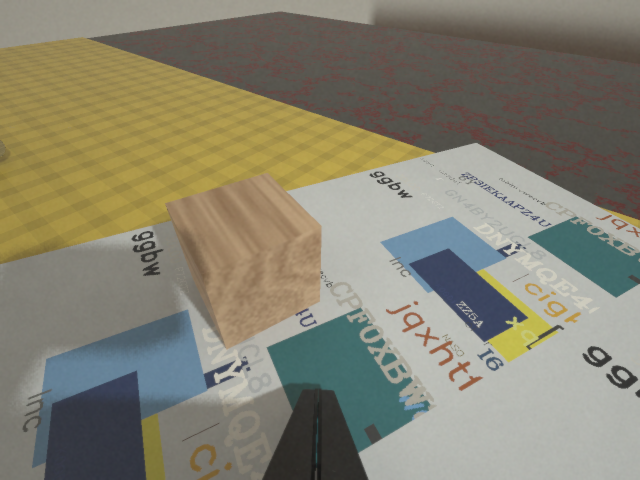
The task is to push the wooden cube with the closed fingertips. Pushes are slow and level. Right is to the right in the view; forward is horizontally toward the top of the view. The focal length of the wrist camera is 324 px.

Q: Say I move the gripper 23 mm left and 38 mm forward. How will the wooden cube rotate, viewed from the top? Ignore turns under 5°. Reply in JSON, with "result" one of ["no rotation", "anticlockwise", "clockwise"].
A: {"result": "no rotation"}

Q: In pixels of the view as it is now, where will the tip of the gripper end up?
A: [265, 302]

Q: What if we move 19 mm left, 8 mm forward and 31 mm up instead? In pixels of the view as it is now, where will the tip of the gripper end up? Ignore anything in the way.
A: [255, 321]

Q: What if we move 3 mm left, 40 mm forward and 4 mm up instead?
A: [312, 294]

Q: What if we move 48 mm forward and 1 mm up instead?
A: [318, 283]

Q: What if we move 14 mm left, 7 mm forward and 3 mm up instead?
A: [277, 368]

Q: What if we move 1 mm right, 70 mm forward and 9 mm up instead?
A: [321, 237]

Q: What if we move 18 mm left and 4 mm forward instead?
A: [266, 382]
